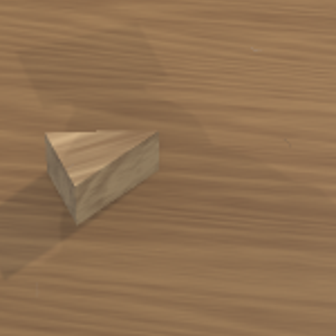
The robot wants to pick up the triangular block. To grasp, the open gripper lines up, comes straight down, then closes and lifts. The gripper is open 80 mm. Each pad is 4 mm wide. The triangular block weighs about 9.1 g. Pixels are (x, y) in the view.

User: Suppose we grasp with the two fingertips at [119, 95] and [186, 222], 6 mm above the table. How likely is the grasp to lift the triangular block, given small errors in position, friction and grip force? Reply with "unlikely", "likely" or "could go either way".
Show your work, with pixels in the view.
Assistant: Way in: clear.
The fingers overlap it by 15 mm from their tips.
Width at the pads: 3 mm
Once gripped, the pads press on it about 20° from head-on.
Weight: about 9.1 g
Center of mass: [93, 169], 25 mm horizontally from the middle of where it's gripped
The pads can hold that.
Answer: likely
